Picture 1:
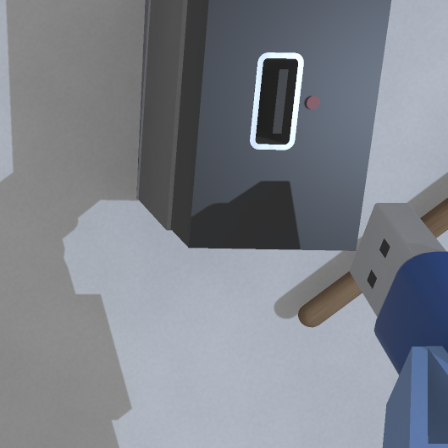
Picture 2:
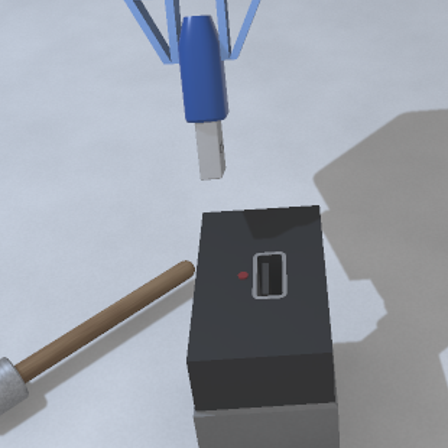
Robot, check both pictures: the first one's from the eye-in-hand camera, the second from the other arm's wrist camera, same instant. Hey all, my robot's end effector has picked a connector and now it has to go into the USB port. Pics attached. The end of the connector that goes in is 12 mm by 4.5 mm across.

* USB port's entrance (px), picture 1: (276, 102)
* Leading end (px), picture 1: (377, 237)
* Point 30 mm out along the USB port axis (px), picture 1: (375, 116)
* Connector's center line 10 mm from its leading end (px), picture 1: (410, 285)
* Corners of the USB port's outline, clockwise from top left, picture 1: (263, 58), (298, 58), (288, 144), (254, 144)
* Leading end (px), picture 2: (213, 174)
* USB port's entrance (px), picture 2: (269, 274)
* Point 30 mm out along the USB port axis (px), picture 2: (257, 150)
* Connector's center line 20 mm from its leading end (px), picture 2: (204, 80)
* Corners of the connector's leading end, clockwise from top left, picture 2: (205, 170), (226, 168), (222, 178), (200, 180)
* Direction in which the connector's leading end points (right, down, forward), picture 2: [0.08, 0.98, 0.16]
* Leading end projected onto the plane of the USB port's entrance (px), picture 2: (220, 225)
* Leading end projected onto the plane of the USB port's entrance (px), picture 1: (333, 216)
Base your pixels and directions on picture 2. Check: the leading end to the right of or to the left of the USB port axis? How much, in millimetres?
9.1 mm left
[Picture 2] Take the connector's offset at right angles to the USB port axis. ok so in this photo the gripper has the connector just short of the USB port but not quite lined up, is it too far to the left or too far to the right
too far to the left
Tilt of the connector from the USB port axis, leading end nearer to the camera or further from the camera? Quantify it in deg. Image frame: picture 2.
24 degrees nearer
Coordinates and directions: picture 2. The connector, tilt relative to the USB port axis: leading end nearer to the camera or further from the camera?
Nearer
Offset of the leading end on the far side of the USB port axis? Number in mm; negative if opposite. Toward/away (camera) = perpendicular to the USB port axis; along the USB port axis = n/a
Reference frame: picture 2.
+18.4
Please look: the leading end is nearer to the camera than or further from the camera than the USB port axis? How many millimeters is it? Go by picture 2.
18.4 mm further
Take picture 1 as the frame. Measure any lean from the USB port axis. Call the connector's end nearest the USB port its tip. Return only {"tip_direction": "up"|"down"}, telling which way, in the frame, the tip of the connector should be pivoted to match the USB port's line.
{"tip_direction": "down"}
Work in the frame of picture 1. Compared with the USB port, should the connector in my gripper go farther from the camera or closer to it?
It should go closer to the camera.
